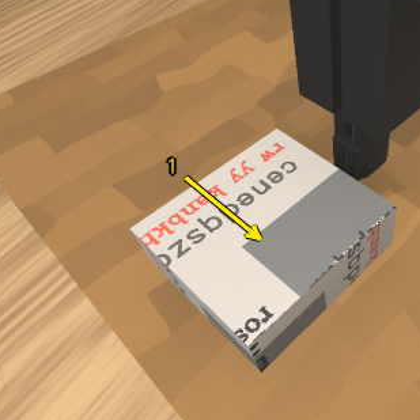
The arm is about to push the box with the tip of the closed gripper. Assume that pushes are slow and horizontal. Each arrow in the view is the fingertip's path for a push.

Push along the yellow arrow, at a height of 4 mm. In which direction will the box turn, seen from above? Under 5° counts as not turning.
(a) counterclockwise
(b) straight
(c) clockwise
b
